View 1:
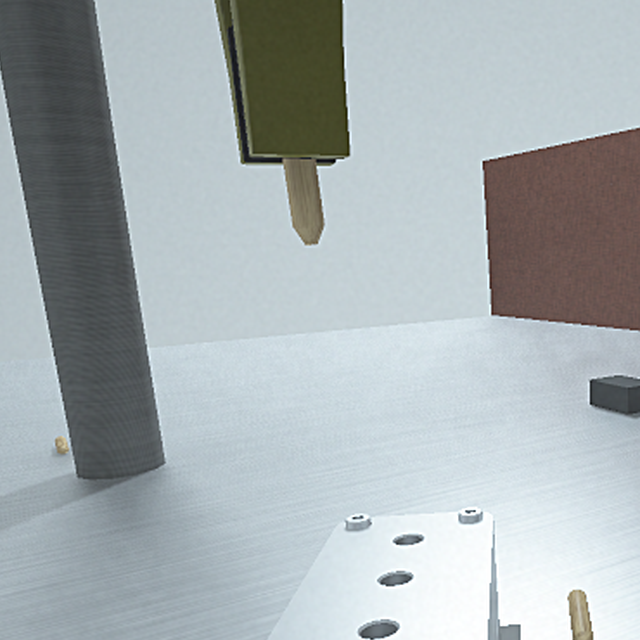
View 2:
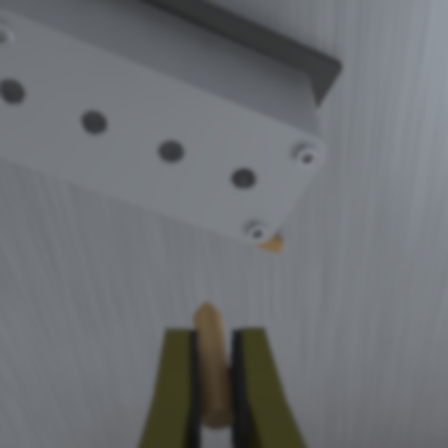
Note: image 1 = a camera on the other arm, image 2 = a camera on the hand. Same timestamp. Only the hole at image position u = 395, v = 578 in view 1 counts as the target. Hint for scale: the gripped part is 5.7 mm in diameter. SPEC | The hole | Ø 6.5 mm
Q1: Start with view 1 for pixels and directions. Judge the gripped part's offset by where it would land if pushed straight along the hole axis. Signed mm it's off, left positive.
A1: 9.3 mm

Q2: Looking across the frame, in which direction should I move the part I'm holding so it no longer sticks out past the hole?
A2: To the right.

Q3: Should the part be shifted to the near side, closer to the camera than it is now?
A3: Yes

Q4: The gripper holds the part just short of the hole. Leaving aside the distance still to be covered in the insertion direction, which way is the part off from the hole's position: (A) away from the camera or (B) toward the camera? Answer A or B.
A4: A

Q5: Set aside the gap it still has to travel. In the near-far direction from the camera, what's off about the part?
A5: It's too far from the camera.
